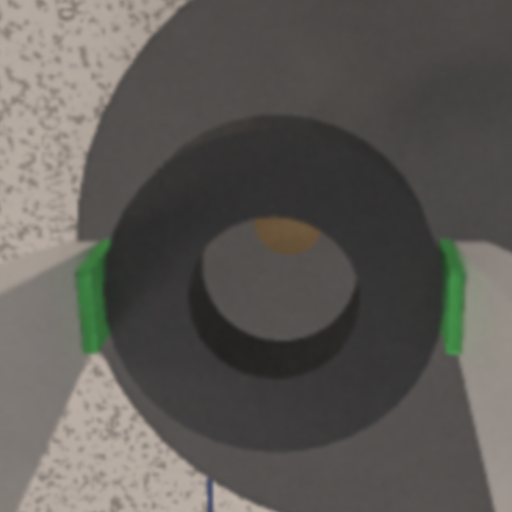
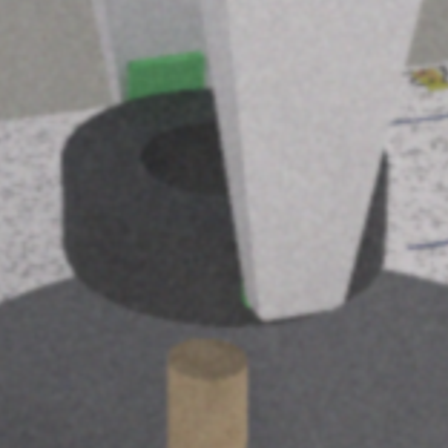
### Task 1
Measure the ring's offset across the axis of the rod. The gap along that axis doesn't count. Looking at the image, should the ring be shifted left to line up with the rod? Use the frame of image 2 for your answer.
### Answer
Yes

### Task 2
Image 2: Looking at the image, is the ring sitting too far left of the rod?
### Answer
No

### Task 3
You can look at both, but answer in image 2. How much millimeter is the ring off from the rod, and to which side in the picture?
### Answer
2.1 mm to the right
